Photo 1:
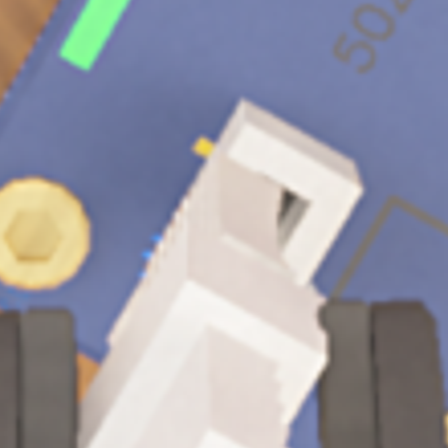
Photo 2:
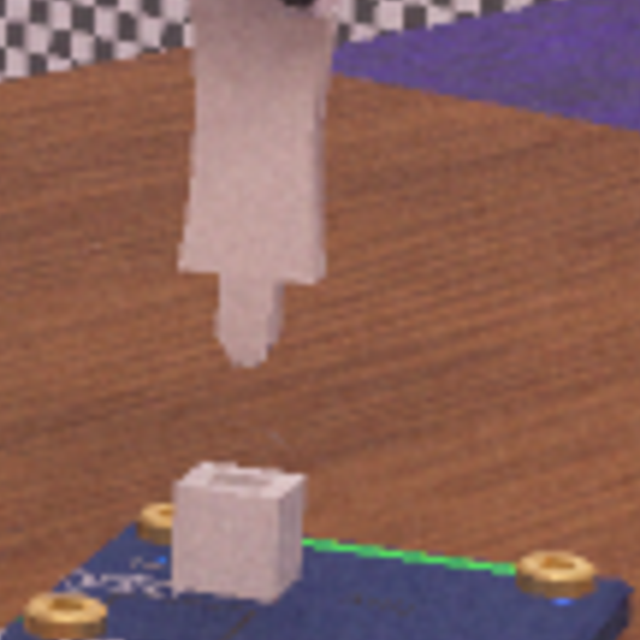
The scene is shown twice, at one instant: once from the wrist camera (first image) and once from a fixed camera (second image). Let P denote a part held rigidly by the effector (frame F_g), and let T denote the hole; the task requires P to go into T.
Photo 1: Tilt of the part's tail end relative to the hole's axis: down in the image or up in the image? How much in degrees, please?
0 degrees
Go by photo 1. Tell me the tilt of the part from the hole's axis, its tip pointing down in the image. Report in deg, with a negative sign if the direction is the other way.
0
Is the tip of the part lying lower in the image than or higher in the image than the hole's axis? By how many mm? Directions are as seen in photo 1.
higher, 1.1 mm
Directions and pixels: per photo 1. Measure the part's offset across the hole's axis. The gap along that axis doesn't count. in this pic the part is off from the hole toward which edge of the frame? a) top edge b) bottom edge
a
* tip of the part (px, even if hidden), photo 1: [195, 233]
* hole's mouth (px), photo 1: [265, 222]
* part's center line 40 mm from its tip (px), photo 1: [198, 415]
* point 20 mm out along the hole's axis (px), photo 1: [275, 295]
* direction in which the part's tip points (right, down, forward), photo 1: [-0.02, -0.17, 0.99]
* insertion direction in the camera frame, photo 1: [-0.02, -0.17, 0.99]
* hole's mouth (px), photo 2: [240, 480]
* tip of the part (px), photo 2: [247, 364]
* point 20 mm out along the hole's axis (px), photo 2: [252, 246]
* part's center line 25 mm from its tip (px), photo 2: [261, 69]
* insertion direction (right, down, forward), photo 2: [-0.02, 0.96, 0.29]
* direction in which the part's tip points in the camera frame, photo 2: [-0.02, 0.96, 0.29]
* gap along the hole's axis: 8.9 mm
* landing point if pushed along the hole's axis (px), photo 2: [242, 466]
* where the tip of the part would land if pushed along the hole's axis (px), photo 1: [194, 204]
